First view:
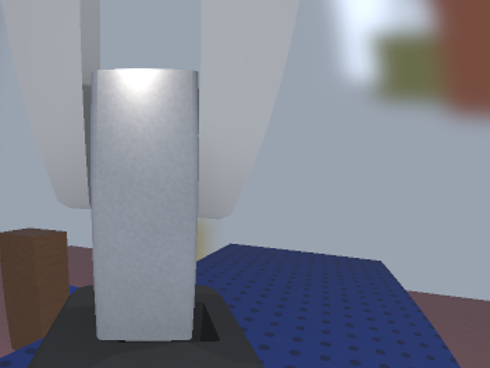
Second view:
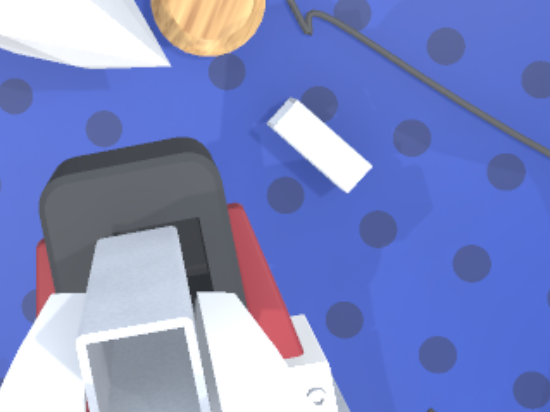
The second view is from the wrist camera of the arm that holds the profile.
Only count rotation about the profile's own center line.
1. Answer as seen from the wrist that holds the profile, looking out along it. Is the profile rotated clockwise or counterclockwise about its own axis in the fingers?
counterclockwise
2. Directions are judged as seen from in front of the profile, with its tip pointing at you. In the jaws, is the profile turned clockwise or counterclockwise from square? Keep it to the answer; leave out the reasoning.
clockwise
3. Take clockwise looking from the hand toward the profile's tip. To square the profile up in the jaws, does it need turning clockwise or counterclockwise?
clockwise
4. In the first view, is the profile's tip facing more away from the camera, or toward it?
away
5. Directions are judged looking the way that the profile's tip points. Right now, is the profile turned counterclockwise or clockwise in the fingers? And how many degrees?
11.2 degrees counterclockwise
